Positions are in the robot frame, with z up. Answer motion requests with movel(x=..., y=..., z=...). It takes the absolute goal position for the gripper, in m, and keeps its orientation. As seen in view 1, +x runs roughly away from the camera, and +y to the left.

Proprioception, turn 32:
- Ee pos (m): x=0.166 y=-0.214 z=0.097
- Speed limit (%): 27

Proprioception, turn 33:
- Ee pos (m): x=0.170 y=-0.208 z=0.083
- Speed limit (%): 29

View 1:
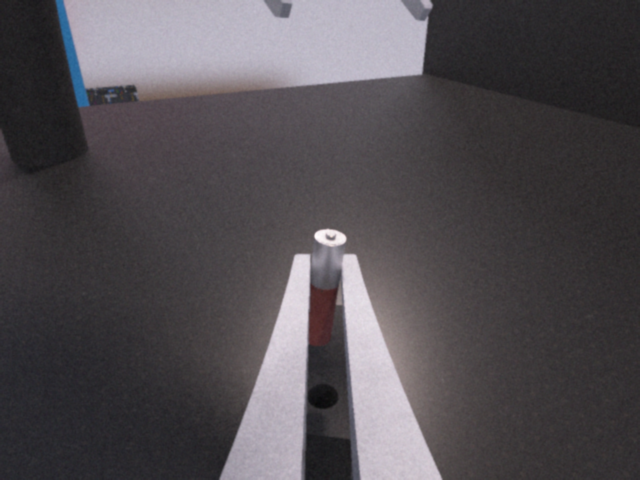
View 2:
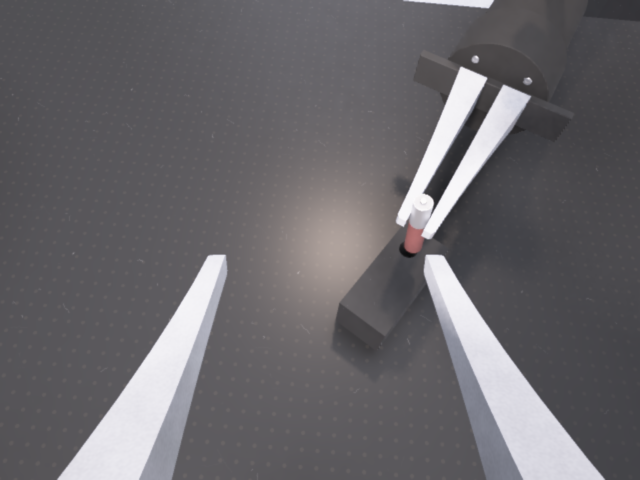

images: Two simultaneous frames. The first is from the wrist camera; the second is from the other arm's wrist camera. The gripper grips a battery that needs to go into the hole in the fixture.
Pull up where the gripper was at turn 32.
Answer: x=0.166 y=-0.214 z=0.097
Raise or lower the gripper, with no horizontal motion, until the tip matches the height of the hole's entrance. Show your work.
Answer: Now at x=0.170 y=-0.208 z=0.083
Move by x=0.000 y=0.000 z=-0.022
x: 0.170 + 0.000 = 0.170
y: -0.208 + 0.000 = -0.208
z: 0.083 - 0.022 = 0.061
Answer: movel(x=0.170, y=-0.208, z=0.061)
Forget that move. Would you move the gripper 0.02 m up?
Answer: movel(x=0.170, y=-0.208, z=0.103)
